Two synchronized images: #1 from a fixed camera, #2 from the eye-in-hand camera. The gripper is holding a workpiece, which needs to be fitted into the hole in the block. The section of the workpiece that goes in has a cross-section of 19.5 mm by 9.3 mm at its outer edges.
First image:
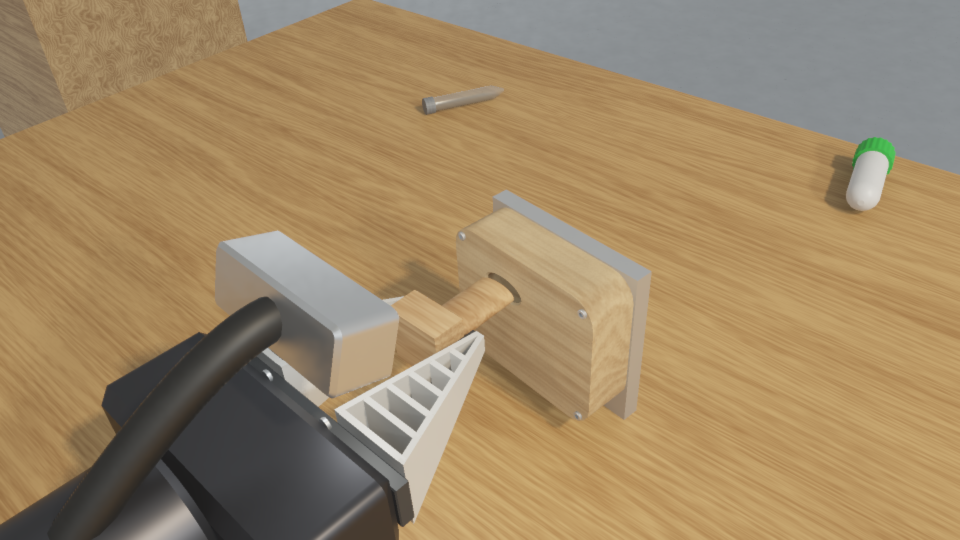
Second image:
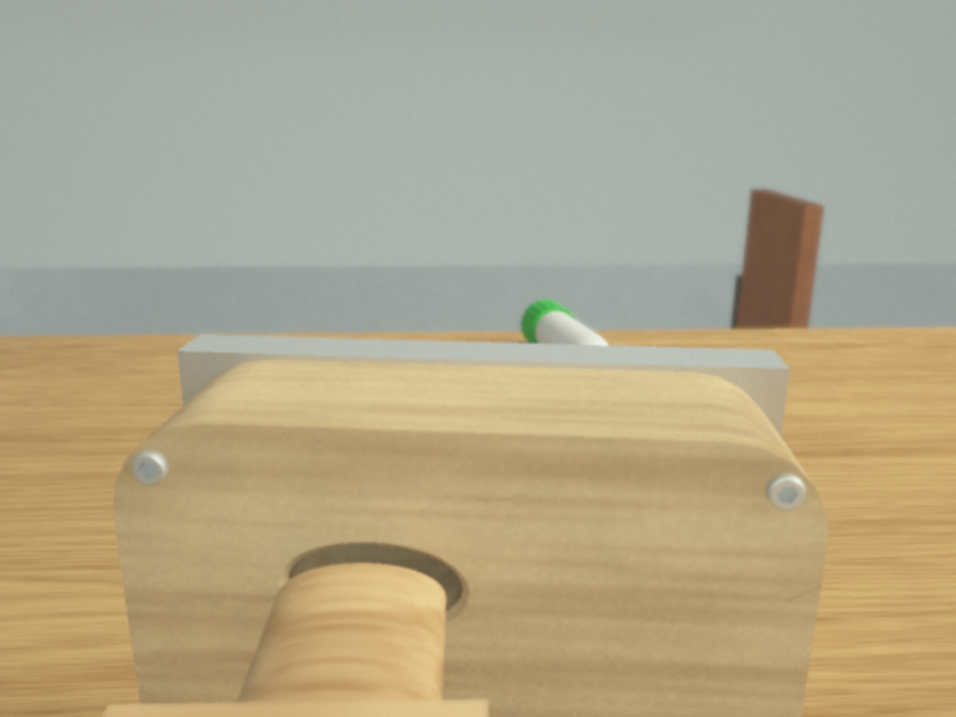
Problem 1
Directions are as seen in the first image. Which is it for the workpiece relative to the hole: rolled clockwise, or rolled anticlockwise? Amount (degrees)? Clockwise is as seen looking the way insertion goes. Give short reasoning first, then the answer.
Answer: Across its tip, its midline runs from [482, 280] to [513, 297]
Matched to the hole, that would run from [482, 280] to [513, 298]
So it's rolled about 1° anticlockwise
Answer: Anticlockwise, 1 degree
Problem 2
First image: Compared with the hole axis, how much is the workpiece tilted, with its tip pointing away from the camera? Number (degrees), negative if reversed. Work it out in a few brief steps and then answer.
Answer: Tip at [497, 289]
30 mm back along its center line: [447, 324]
If it were straight, that would be at [443, 321]
The difference has a component of 1.8 px nearer to the camera
At about 1.06 px/mm, that's 1.8 / 1.06 = 1.7 mm
Its tail end leans asin(1.7 / 30) = 3° that way, so its tip points further from the camera
Answer: 3
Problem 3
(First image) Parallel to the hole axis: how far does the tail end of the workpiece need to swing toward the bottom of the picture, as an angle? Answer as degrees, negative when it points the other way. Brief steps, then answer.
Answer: Tip at [497, 289]
30 mm back along its center line: [447, 324]
If it were straight, that would be at [443, 321]
The difference has a component of 4.8 px toward the bottom of the picture
At about 2.46 px/mm, that's 4.8 / 2.46 = 2.0 mm
Its tail end leans asin(2.0 / 30) = 4° that way, so its tip points toward the top of the picture
Answer: -4
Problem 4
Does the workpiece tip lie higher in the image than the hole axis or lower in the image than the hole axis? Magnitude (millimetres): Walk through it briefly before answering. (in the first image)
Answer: Tip at [497, 289], hole at [502, 288]
Gap along the axis ≈ 2.2 mm
Pushed straight in, it lands at [501, 286]
Its miss has a component of 2.4 px toward the top of the picture
Scale that way ≈ 2.34 px/mm
Offset = 2.4 / 2.34 = 1.0 mm
Answer: Higher, 1.0 mm
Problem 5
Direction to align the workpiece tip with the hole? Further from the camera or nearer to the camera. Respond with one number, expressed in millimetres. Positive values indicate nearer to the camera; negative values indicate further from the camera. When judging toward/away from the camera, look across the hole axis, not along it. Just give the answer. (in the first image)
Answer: 0.2
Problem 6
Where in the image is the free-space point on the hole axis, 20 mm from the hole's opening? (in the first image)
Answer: [467, 310]
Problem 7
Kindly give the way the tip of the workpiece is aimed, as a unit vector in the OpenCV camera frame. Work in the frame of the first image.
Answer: [0.69, -0.47, 0.55]
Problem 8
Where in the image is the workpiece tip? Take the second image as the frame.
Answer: [361, 595]
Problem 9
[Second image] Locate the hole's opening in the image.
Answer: [373, 589]
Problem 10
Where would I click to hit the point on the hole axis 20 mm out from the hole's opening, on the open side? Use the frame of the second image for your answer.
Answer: [333, 708]
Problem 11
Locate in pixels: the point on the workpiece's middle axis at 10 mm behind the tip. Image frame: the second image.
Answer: [350, 651]
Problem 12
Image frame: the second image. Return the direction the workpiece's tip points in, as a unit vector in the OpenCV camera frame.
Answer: [-0.02, -0.31, 0.95]
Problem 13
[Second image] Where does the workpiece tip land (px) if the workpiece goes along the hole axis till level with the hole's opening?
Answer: [365, 585]
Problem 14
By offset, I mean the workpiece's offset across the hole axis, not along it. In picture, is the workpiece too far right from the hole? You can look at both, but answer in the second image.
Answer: No
